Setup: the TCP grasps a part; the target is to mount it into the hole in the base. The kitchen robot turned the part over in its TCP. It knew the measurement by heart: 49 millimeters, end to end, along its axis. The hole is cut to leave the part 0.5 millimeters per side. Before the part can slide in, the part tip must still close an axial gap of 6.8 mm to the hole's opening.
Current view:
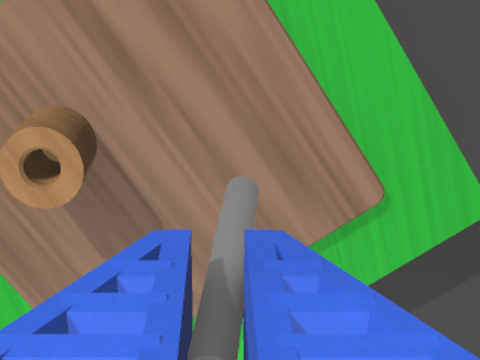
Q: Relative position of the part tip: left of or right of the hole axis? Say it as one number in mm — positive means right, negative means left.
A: 30.1
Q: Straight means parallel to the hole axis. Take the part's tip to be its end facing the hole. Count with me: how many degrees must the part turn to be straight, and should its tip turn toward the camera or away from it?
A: 4 degrees, away from the camera.
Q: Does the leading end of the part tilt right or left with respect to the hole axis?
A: right
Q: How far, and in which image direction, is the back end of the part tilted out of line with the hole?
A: 4° to the left
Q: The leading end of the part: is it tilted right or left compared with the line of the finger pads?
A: right
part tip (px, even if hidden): [242, 190]
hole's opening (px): [41, 168]
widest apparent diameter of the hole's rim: 39 px
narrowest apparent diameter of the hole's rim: 35 px
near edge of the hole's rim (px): [45, 151]
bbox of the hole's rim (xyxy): [22, 150, 60, 186]
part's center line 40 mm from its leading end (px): [217, 329]
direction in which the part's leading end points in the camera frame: [0.09, -0.48, 0.87]
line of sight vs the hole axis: 21°
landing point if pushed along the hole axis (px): [241, 176]
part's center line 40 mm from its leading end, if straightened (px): [252, 316]
